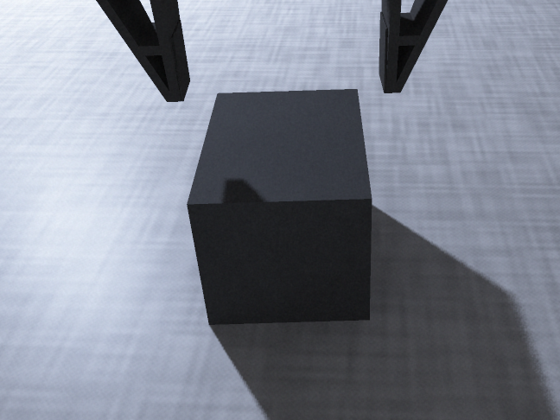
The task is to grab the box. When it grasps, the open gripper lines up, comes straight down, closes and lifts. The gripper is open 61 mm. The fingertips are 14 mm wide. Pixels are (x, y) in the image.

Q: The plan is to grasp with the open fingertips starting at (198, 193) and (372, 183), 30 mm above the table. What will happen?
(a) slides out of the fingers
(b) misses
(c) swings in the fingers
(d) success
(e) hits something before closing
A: d
